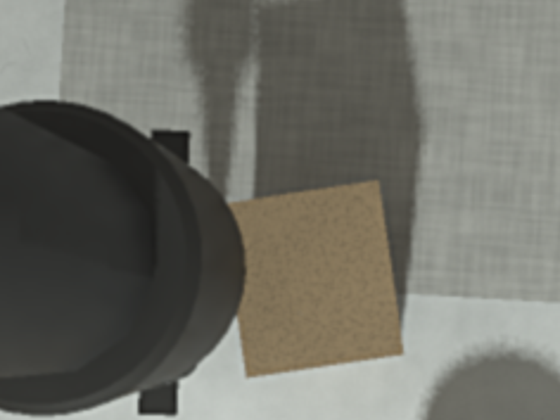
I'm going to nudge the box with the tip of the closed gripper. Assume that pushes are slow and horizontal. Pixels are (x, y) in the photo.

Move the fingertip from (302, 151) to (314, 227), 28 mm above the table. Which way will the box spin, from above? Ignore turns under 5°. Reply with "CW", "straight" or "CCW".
straight
